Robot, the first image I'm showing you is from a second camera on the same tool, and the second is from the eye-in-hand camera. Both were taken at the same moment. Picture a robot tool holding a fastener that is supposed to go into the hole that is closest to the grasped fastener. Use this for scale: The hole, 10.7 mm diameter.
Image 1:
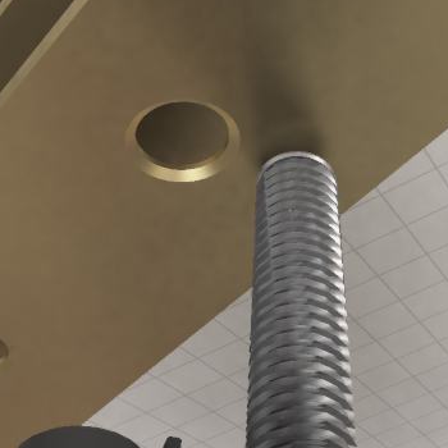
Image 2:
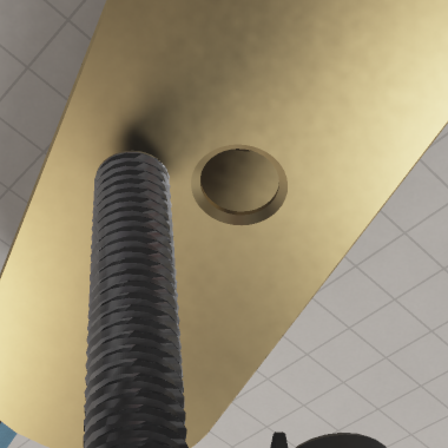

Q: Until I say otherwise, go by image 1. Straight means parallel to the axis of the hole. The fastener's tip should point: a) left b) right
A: a
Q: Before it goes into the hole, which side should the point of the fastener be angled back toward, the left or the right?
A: It should be angled back toward the left.
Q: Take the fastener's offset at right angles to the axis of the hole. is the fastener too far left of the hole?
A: no
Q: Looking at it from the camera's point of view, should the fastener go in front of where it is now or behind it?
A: front
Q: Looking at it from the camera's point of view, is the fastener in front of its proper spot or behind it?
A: behind
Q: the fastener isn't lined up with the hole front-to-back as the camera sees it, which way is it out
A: back, away from the camera
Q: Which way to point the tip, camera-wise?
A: Toward the camera.
